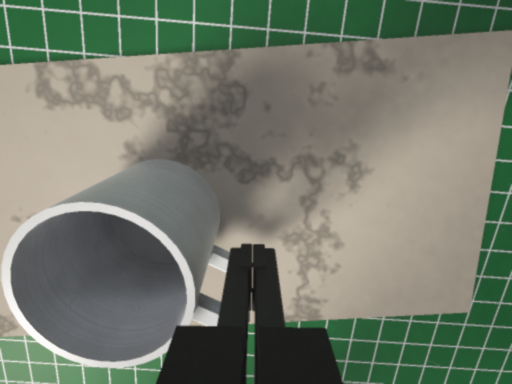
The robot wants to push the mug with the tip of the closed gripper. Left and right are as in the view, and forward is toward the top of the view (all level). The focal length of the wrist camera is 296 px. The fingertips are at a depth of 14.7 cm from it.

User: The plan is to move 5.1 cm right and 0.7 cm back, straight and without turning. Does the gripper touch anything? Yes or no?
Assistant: No

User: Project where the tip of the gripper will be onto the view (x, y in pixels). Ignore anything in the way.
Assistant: (354, 276)

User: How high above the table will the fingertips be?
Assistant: 6.6 cm

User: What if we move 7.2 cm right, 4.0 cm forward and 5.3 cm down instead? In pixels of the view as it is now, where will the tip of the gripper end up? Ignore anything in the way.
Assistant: (367, 164)

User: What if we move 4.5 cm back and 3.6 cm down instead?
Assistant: (253, 296)
